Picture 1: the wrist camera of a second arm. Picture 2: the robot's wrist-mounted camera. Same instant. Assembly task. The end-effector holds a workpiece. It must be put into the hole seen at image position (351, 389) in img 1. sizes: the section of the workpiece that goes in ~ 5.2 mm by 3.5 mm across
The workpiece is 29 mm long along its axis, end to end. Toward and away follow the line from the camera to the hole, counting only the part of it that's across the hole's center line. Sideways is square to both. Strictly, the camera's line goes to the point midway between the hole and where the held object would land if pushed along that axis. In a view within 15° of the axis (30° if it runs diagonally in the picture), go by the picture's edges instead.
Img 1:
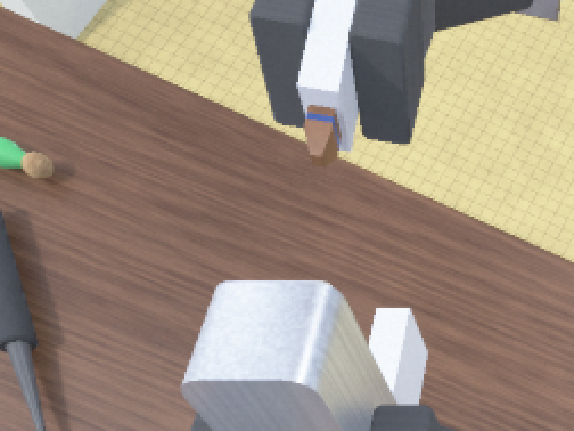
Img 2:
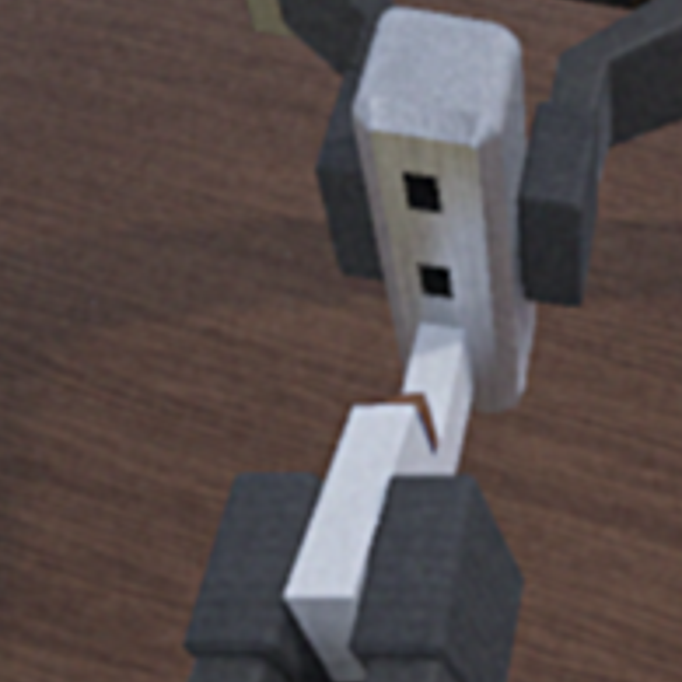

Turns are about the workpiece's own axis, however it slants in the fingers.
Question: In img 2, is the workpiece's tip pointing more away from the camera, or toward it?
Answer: Away
